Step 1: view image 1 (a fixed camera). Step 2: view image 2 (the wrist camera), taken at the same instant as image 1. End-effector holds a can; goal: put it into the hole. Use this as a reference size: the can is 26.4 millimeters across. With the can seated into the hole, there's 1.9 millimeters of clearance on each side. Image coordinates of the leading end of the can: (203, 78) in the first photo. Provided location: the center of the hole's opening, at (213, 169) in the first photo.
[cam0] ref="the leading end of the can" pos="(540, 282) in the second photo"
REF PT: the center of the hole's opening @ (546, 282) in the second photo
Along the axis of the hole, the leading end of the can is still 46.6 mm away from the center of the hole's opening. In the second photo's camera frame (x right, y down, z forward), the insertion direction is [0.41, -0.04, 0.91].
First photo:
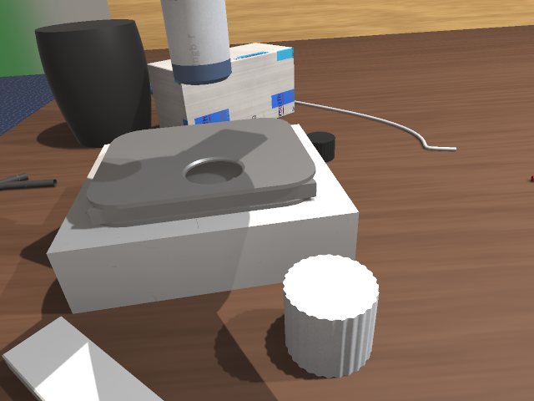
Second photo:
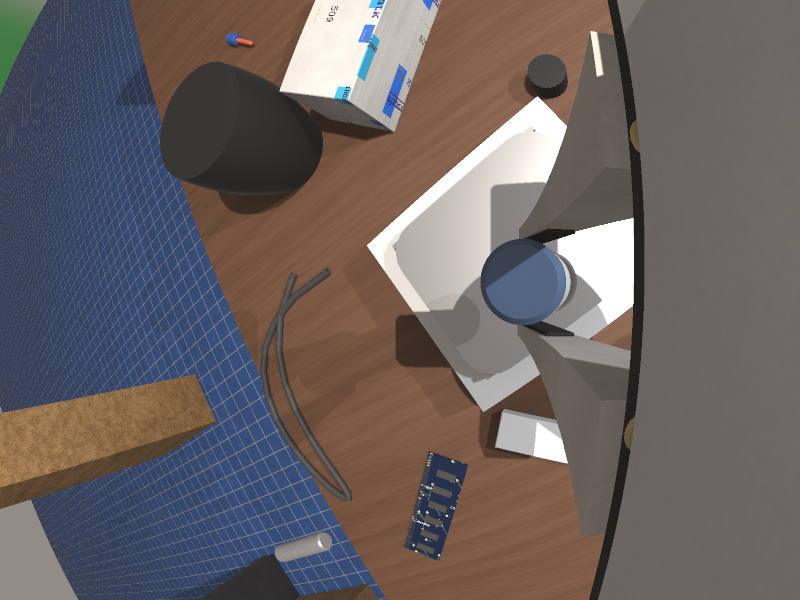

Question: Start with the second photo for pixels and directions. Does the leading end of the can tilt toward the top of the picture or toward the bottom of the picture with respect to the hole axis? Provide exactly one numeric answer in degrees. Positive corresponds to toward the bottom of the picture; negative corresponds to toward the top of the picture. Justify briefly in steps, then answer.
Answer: Leading end at (540, 282)
50 mm back along its center line: (524, 282)
If it were straight, that would be at (524, 282)
The difference has a component of 0.0 px toward the top of the picture
At about 3.17 px/mm, that's 0.0 / 3.17 = 0.0 mm
Its back end leans asin(0.0 / 50) = 0° that way
So: 0
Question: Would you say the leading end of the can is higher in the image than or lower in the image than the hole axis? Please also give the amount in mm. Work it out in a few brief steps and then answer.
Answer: Leading end at (540, 282), hole at (546, 282)
Gap along the axis ≈ 46.6 mm
Pushed straight in, it lands at (549, 282)
Its miss has a component of 0.4 px toward the bottom of the picture
Scale that way ≈ 1.89 px/mm
Offset = 0.4 / 1.89 = 0.2 mm
So: lower, 0.2 mm
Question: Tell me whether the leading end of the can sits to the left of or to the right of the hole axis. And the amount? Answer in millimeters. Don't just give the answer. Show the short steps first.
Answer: Leading end at (540, 282), hole at (546, 282)
Gap along the axis ≈ 46.6 mm
Pushed straight in, it lands at (549, 282)
Its miss has a component of 2.9 px right
Scale that way ≈ 1.85 px/mm
Offset = 2.9 / 1.85 = 1.6 mm
So: right, 1.6 mm
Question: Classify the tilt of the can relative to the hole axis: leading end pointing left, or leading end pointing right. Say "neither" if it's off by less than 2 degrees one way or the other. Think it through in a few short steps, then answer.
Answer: Leading end at (540, 282)
50 mm back along its center line: (524, 282)
If it were straight, that would be at (524, 282)
The difference has a component of 0.0 px right
At about 3.1 px/mm, that's 0.0 / 3.1 = 0.0 mm
Its back end leans asin(0.0 / 50) = 0° that way
So: neither
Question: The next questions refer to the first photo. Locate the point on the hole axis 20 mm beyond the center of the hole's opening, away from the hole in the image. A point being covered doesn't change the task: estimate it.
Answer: (208, 133)
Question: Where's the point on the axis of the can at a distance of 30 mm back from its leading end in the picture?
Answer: (193, 5)
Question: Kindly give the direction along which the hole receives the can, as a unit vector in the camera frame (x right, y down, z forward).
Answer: [0.05, 0.85, 0.52]
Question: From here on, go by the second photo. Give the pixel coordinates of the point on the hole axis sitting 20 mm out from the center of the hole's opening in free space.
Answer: (542, 281)
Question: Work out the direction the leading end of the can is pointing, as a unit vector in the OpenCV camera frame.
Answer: [0.41, -0.04, 0.91]
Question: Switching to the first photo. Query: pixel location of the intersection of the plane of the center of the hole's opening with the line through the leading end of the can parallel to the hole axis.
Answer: (215, 170)
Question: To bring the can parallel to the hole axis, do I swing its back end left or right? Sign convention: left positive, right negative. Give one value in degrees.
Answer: 0
